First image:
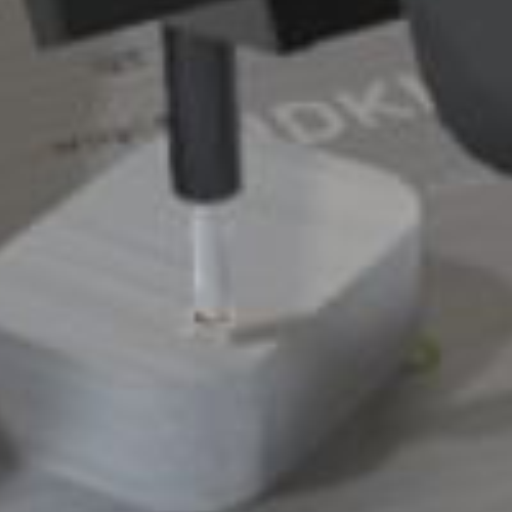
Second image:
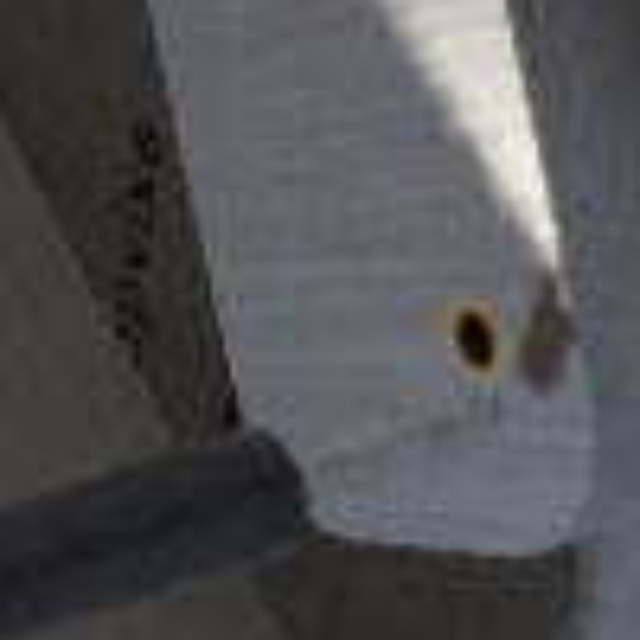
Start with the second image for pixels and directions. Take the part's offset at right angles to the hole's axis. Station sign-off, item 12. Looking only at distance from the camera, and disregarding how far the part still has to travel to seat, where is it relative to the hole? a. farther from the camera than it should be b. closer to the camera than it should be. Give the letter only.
b
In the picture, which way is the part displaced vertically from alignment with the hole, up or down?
Down
